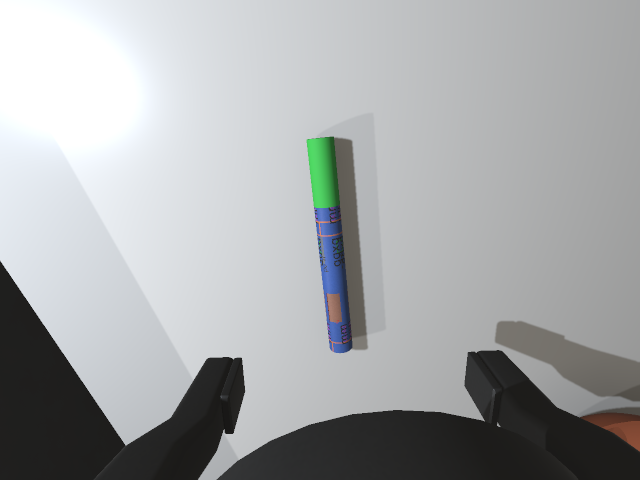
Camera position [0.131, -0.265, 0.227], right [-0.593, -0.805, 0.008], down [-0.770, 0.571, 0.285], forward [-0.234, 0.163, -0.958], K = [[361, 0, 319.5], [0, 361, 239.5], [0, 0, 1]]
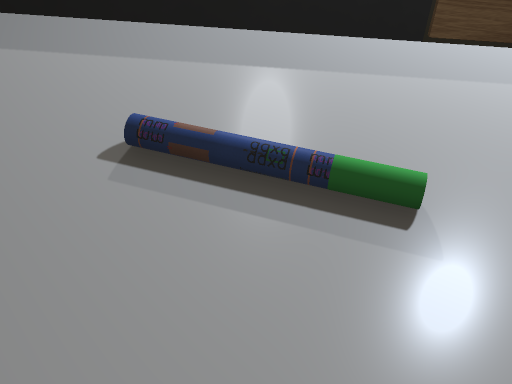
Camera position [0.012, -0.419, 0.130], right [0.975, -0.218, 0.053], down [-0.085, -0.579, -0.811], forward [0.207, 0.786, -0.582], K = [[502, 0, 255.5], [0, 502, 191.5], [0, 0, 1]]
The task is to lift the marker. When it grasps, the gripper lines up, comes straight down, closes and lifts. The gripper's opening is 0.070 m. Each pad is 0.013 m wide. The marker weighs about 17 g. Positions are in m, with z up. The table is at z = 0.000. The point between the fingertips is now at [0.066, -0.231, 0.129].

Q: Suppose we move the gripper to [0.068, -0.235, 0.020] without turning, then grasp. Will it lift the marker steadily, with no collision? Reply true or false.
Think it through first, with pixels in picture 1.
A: Open fingertips: [281, 252] and [397, 249]
Their height above the table: 0.020 m
Way in: clear.
Between the pads: nothing. They close 0.004 m short of it.
Answer: false
